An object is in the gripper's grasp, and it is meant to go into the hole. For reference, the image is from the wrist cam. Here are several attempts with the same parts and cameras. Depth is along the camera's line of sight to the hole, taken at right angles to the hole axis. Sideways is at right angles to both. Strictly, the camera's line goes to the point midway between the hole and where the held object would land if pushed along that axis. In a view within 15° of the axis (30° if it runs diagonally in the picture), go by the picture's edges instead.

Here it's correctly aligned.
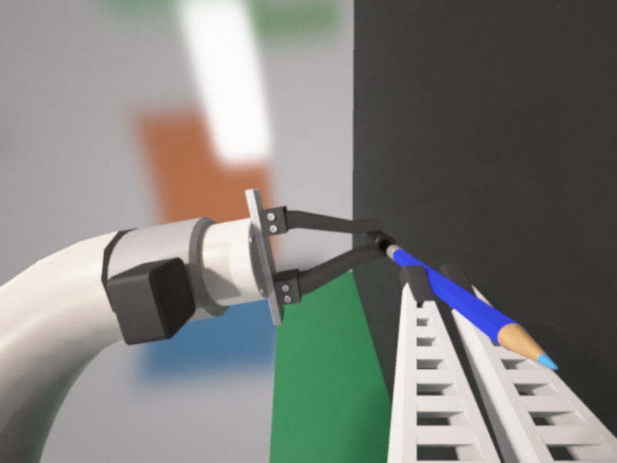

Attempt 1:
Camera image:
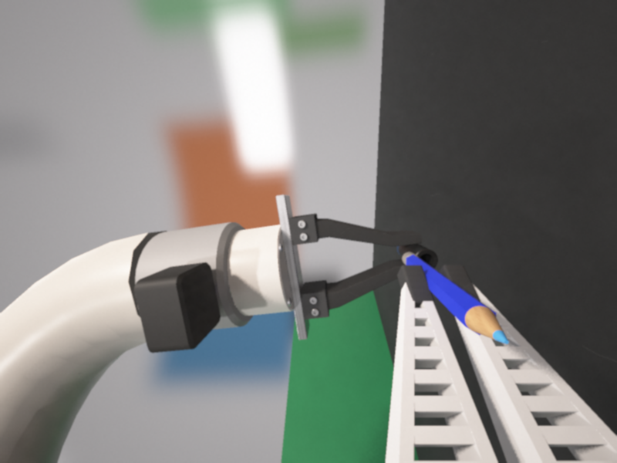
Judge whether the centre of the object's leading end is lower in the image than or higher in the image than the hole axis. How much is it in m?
0.0013 m higher

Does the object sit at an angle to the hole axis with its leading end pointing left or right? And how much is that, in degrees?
7 degrees right

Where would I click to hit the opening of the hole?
x=426, y=260

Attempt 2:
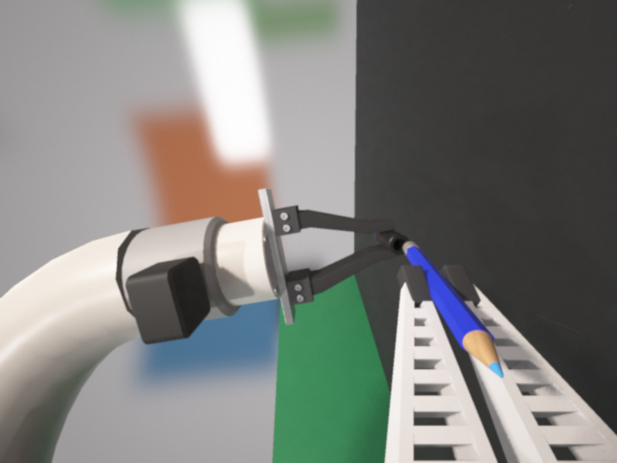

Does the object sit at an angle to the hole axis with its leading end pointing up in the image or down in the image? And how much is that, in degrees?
8 degrees up

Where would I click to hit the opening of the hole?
x=399, y=245

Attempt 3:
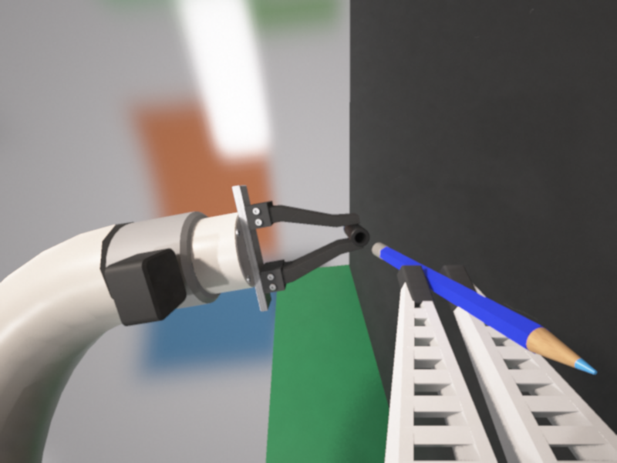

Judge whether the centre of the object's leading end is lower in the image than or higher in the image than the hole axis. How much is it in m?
0.0001 m higher

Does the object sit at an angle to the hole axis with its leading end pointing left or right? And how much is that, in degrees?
11 degrees left

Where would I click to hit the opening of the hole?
x=360, y=237

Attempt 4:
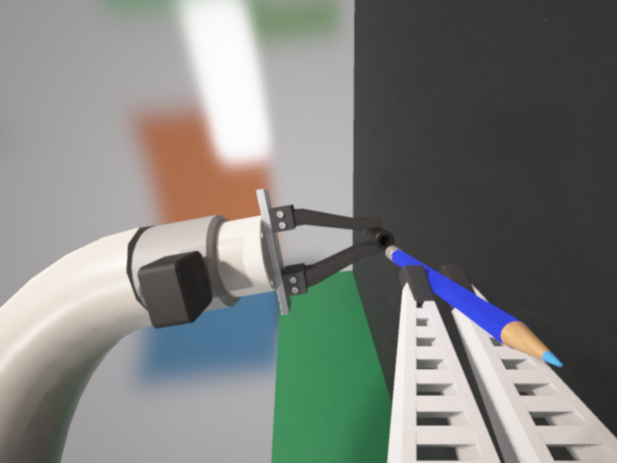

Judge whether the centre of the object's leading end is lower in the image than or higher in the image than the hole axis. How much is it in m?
0.0007 m lower

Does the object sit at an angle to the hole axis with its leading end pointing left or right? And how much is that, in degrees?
1 degree left

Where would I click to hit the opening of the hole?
x=385, y=240
